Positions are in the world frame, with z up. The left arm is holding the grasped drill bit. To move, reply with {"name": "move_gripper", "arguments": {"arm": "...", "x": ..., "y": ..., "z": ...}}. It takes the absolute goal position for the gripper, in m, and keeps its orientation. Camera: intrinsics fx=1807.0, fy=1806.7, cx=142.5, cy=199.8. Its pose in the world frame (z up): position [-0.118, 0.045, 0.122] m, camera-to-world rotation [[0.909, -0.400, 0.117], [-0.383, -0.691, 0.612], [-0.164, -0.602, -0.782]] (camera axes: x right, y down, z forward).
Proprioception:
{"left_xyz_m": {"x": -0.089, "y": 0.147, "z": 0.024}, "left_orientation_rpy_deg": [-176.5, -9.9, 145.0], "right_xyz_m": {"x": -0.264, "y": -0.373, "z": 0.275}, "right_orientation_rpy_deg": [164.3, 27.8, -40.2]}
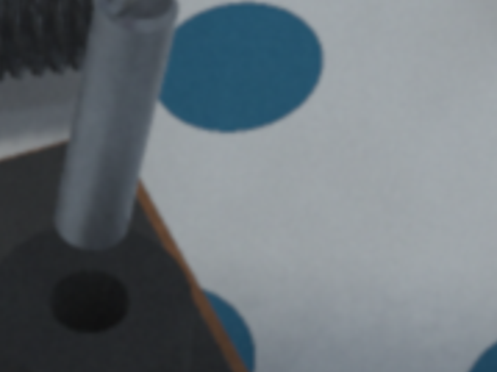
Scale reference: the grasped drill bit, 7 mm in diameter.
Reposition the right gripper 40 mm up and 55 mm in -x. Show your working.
Now at {"x": -0.264, "y": -0.373, "z": 0.275}
Move by {"x": -0.055, "y": 0.000, "z": 0.040}
x: -0.264 - 0.055 = -0.319
y: -0.373 + 0.000 = -0.373
z: 0.275 + 0.040 = 0.315
Answer: {"name": "move_gripper", "arguments": {"arm": "right", "x": -0.319, "y": -0.373, "z": 0.315}}

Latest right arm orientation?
[164.3, 27.8, -40.2]
